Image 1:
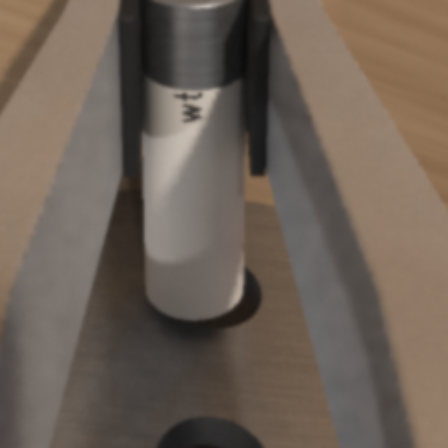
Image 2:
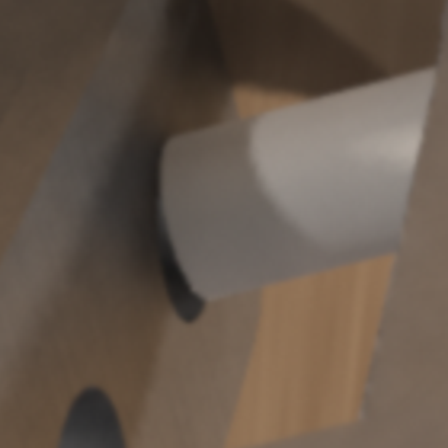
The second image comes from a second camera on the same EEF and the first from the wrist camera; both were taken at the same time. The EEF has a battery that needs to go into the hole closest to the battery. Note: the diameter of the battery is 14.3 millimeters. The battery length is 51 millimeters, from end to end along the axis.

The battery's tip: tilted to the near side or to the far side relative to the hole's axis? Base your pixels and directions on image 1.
Near side

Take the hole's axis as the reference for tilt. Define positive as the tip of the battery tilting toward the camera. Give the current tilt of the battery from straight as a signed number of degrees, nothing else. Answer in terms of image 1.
4.9

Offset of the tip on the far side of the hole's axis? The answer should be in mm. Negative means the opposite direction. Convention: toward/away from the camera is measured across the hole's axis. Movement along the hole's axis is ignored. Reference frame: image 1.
-2

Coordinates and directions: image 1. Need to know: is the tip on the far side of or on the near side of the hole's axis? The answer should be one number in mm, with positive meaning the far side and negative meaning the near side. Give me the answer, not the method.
-2

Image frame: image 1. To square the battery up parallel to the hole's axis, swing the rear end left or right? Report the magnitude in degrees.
Right, 8.5°
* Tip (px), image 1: [194, 289]
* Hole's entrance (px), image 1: [211, 289]
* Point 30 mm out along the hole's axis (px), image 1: [243, 131]
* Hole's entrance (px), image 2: [186, 234]
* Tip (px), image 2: [189, 218]
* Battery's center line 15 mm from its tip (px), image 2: [353, 175]
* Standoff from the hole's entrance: 1 mm
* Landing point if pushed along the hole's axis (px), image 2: [175, 219]
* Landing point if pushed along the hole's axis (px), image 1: [193, 295]
